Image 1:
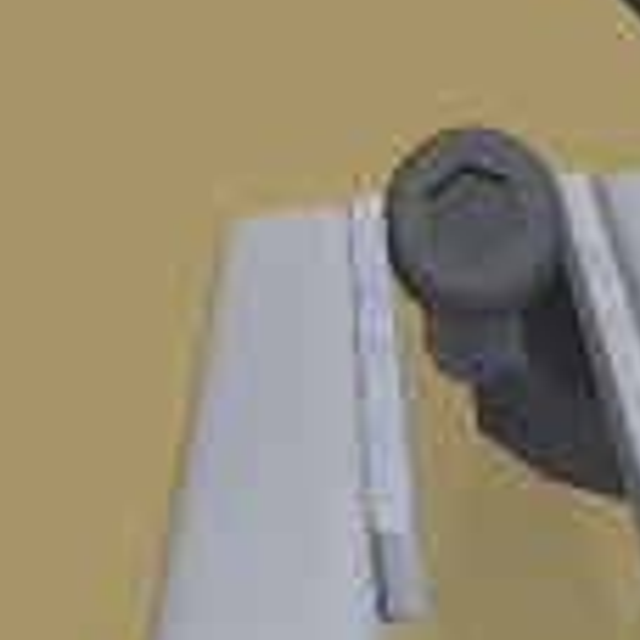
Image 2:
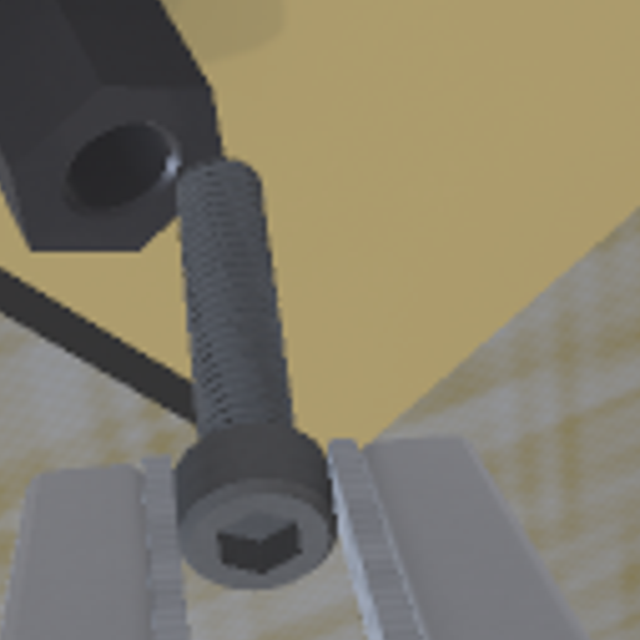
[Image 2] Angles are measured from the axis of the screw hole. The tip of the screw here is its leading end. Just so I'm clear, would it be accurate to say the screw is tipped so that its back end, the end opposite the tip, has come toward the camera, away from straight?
Yes
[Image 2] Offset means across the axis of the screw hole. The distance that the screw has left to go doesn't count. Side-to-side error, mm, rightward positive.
5.1 mm
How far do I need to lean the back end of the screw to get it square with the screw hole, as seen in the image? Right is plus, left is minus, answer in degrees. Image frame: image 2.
16°
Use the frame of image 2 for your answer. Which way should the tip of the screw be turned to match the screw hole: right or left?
Left
